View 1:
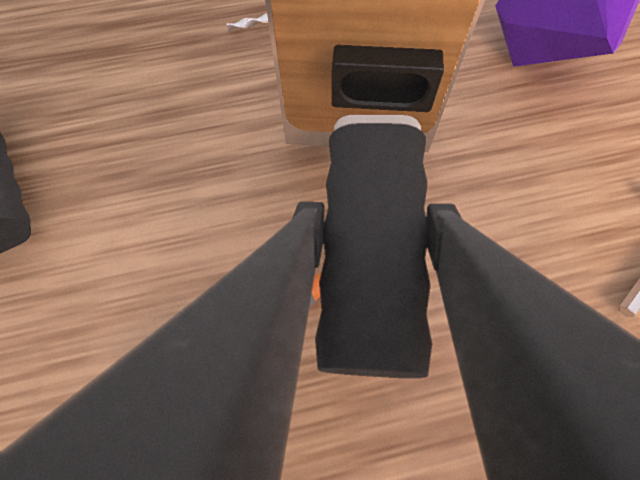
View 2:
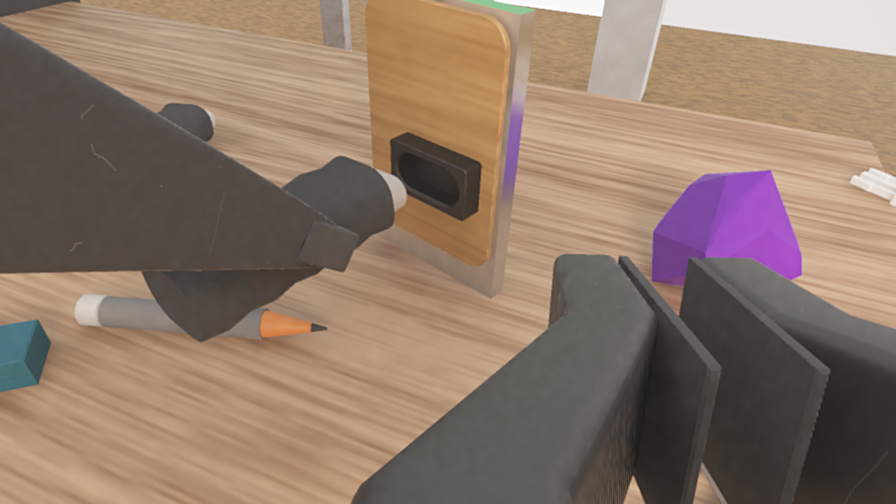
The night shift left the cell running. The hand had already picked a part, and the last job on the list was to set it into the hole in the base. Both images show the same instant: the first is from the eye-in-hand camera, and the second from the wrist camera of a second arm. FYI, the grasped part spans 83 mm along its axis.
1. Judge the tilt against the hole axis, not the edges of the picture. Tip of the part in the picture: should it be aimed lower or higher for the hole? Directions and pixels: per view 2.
lower

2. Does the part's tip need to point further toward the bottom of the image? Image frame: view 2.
Yes

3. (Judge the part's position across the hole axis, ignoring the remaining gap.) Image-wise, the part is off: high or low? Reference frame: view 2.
High

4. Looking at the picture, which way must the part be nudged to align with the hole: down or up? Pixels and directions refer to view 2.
Down

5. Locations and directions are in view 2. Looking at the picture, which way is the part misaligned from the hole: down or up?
Up

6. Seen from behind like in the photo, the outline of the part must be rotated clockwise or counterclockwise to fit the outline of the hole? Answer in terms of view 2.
clockwise

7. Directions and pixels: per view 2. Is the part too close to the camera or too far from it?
Too close

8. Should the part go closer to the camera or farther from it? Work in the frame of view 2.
Farther

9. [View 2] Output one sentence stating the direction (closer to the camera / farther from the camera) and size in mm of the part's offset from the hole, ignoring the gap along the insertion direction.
The part is 2 mm closer to the camera.
